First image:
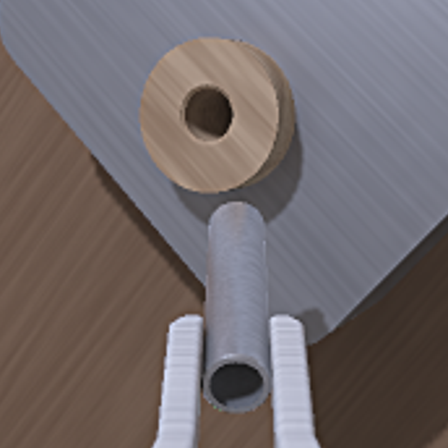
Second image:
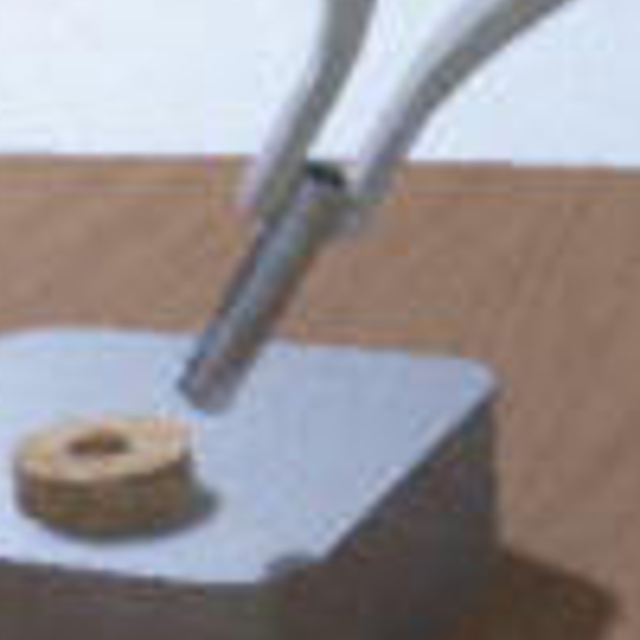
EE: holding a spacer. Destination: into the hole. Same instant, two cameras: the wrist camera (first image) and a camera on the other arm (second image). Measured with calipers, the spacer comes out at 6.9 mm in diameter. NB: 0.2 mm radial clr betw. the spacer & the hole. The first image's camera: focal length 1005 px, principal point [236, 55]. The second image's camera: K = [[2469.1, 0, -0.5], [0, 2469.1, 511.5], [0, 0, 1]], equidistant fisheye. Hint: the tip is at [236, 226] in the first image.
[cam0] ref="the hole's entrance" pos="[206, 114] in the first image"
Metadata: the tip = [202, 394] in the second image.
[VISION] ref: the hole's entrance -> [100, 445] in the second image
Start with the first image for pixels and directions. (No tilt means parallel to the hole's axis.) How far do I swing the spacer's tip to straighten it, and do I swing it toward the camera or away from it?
20.6°, toward the camera
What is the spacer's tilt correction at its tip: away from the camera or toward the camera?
The tip needs 20.6° toward the camera.
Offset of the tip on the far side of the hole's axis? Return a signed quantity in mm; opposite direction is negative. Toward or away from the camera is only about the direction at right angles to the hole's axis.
-6.2
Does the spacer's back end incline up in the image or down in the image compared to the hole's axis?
Down
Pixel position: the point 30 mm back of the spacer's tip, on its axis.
[236, 381]
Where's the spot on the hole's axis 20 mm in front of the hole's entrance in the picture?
[133, 117]
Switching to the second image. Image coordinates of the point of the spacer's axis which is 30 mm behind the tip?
[323, 179]
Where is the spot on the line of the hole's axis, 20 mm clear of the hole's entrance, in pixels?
[85, 279]
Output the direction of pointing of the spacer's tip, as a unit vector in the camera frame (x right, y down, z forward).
[-0.38, 0.72, 0.58]
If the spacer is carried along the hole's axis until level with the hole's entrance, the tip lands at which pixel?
[208, 469]
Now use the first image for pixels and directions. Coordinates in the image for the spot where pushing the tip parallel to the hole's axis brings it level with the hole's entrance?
[264, 218]
